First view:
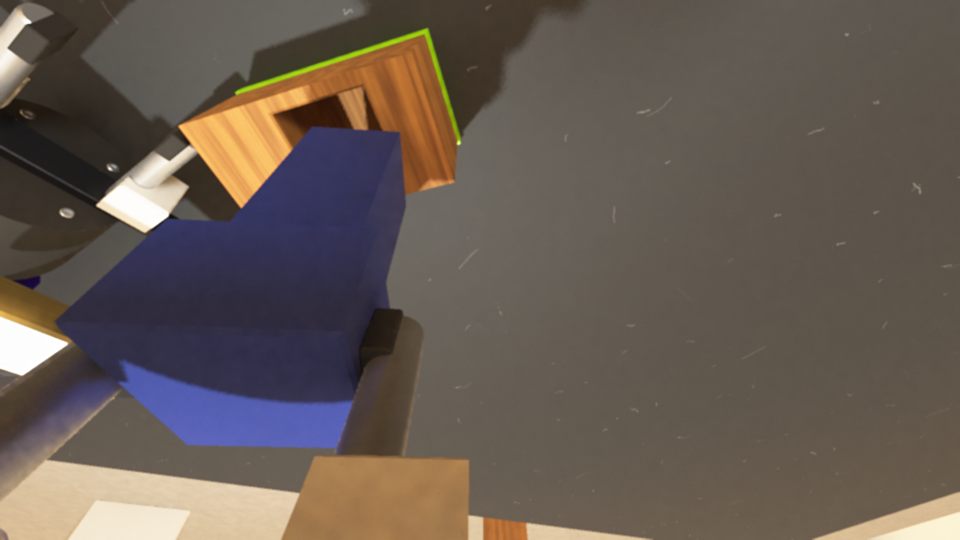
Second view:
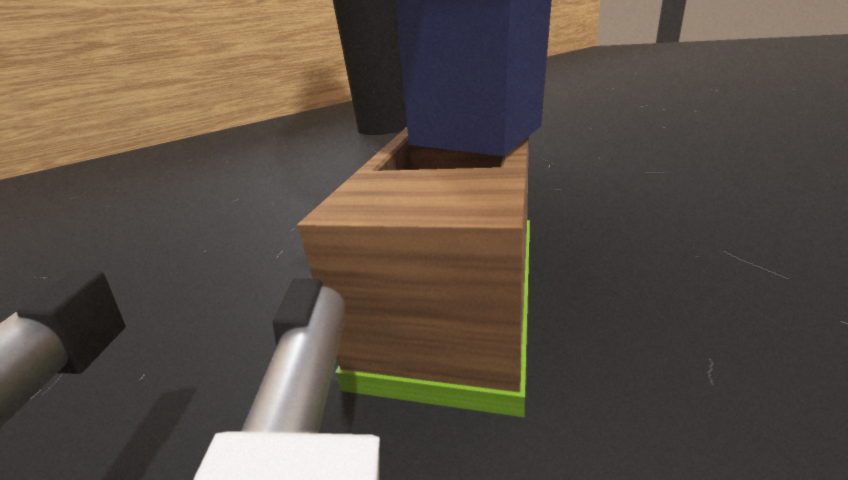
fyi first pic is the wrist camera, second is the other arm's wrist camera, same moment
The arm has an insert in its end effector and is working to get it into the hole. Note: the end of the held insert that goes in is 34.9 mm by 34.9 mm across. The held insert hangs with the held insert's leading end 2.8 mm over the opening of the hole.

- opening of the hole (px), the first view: [340, 149]
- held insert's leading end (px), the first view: [362, 169]
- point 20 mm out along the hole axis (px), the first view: [326, 168]
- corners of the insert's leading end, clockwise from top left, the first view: [312, 126], [400, 131], [406, 205], [330, 202]
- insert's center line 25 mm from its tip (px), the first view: [347, 199]
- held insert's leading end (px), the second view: [476, 135]
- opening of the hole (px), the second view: [447, 149]
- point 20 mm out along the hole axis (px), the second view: [441, 89]
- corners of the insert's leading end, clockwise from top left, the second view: [408, 144], [456, 119], [541, 126], [504, 156]
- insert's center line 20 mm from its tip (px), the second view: [476, 74]
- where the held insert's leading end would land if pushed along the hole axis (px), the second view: [477, 142]
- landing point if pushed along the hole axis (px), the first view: [364, 166]
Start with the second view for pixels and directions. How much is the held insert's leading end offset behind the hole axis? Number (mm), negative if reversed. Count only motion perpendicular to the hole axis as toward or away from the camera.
+4.4
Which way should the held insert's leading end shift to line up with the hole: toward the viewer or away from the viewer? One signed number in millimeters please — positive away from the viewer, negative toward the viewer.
-4.4
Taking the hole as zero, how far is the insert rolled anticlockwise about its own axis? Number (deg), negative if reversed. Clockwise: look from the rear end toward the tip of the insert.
-18
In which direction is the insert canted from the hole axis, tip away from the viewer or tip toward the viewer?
away
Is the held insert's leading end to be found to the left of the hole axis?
no
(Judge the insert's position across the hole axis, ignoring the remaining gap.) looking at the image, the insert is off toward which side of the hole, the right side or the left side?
the right side
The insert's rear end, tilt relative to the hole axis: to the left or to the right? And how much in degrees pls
2° right
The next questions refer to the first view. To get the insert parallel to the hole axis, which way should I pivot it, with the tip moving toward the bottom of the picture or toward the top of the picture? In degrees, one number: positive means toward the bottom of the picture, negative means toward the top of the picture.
+3
